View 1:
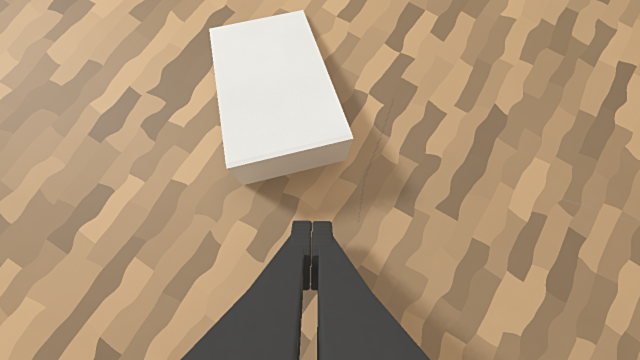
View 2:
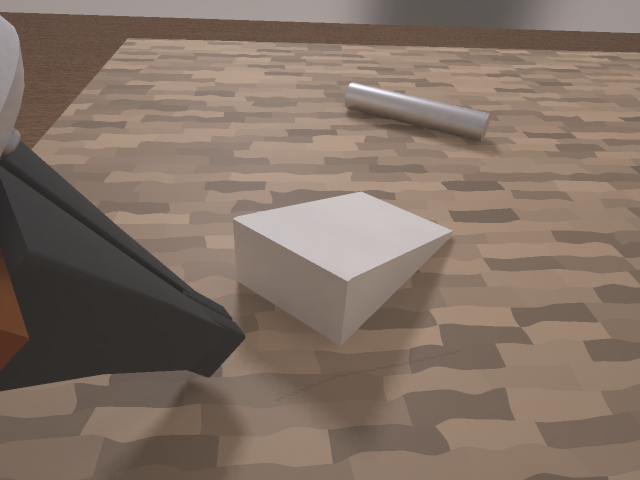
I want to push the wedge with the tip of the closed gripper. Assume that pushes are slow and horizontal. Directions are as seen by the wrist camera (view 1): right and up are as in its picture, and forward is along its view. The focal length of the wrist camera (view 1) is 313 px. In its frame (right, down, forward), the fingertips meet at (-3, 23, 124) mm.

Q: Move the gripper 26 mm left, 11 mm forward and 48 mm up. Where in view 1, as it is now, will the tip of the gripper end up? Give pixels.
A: (251, 120)

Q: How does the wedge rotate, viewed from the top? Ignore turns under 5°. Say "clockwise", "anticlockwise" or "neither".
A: clockwise
